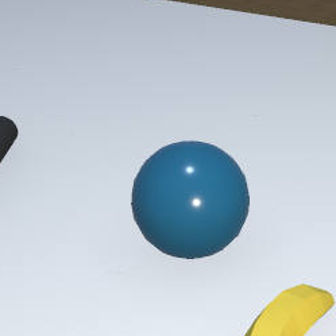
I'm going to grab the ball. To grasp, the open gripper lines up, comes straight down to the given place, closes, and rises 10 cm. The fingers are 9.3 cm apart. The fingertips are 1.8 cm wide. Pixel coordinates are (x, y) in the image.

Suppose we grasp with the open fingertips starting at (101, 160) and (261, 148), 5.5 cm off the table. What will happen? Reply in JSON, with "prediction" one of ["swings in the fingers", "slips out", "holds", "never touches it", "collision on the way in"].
{"prediction": "slips out"}
